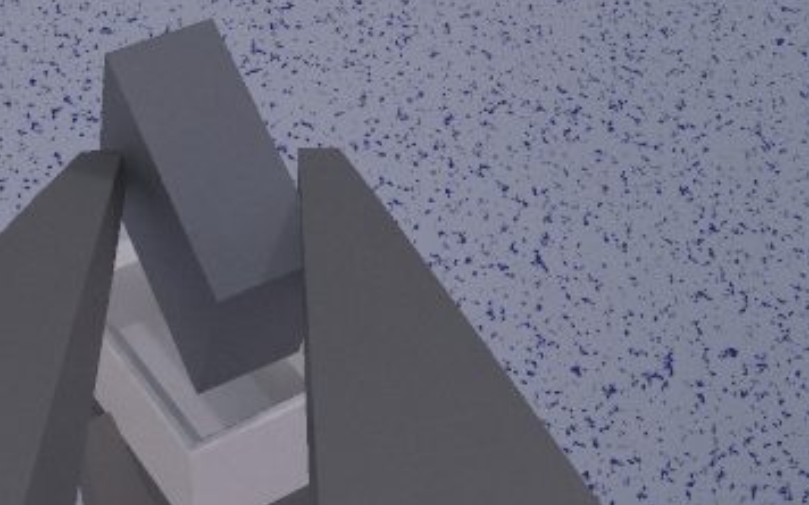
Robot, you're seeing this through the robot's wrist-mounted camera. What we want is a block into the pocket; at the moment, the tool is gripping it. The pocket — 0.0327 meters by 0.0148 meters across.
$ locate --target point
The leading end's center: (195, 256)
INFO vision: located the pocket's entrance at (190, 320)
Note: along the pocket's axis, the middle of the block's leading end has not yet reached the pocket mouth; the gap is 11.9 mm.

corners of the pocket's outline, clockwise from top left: (80, 270), (181, 230), (311, 374), (201, 425)
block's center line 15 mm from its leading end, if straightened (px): (188, 152)
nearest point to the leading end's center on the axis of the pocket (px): (185, 243)
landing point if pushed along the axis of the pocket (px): (201, 334)
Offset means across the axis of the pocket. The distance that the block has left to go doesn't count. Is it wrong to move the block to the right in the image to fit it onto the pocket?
Yes
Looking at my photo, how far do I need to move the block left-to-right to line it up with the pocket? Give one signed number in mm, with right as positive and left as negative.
-1.2 mm
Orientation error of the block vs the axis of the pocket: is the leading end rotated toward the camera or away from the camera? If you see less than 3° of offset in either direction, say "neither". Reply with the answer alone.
away
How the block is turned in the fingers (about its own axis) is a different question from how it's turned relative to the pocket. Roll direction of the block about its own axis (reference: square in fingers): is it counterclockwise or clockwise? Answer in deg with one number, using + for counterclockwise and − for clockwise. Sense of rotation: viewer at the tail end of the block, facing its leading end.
24.3
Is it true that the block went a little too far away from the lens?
No
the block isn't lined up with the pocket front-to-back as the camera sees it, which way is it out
forward, toward the camera
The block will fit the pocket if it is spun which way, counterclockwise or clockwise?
counterclockwise
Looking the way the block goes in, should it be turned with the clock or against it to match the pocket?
Against it
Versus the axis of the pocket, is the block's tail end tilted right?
yes
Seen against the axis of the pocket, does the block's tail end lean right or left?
right
